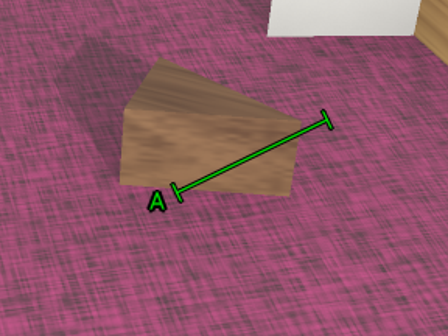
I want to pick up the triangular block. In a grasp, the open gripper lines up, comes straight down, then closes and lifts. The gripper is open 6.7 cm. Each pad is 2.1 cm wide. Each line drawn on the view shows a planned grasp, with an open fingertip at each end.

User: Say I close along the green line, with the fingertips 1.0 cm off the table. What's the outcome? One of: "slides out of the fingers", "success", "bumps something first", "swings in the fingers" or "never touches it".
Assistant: success
